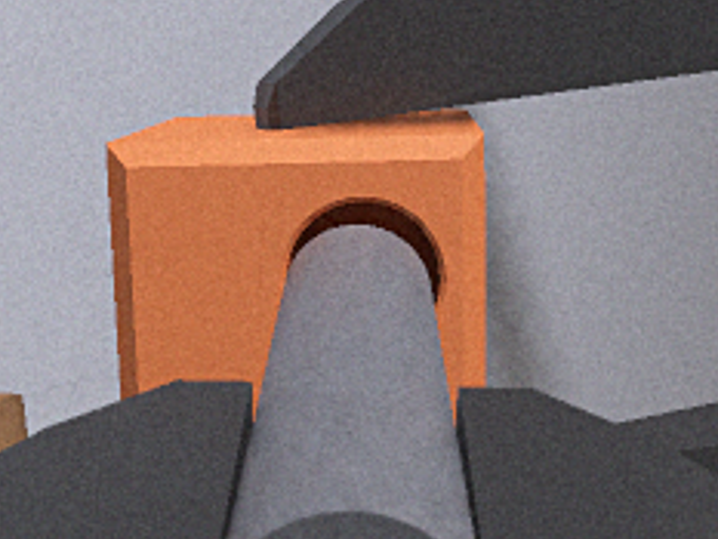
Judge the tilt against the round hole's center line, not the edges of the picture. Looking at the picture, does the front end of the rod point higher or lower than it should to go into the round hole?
higher
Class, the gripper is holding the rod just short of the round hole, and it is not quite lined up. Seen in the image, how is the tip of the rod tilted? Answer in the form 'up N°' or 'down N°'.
up 3°
